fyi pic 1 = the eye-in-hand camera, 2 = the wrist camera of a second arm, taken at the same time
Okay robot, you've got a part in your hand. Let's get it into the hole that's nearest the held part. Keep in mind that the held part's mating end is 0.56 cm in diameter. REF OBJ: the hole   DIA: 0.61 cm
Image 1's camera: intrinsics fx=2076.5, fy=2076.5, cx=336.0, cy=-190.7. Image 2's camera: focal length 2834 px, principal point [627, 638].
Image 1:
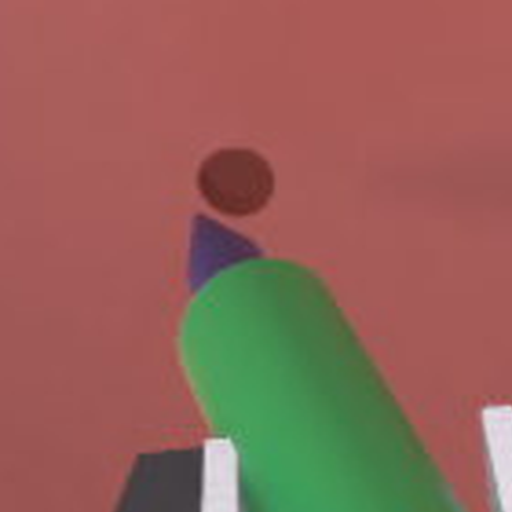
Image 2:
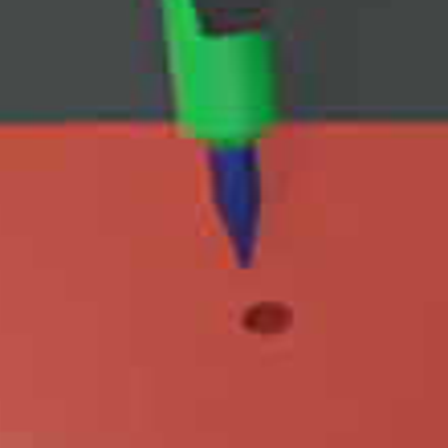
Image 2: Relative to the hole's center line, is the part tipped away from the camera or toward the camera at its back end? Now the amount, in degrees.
21° away

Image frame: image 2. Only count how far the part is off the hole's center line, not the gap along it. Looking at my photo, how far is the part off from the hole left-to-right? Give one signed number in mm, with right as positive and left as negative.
-2 mm

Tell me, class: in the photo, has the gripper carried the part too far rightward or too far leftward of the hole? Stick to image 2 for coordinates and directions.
It has carried it too far leftward.

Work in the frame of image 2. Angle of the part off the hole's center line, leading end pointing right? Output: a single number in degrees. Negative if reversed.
0

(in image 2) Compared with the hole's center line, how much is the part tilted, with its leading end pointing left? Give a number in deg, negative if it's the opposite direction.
0

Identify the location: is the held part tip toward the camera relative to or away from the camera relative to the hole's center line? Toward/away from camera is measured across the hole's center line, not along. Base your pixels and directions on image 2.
Toward

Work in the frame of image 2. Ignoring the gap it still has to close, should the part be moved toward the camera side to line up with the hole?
No
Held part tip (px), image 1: [198, 217]
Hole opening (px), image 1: [236, 182]
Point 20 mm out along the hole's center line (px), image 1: [201, 320]
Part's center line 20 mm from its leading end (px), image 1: [268, 352]
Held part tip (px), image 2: [246, 270]
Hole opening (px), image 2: [268, 318]
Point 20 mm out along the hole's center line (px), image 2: [253, 184]
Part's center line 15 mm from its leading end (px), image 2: [230, 143]
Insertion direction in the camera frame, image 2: [-0.01, 0.67, 0.74]
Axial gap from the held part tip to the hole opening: 9 mm
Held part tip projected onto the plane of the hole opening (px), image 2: [253, 328]
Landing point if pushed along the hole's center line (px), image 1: [214, 161]

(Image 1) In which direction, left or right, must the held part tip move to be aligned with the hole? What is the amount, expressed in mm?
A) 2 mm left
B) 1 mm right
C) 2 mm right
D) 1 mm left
C

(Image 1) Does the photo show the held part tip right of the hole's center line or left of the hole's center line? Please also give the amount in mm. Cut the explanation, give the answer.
2 mm left
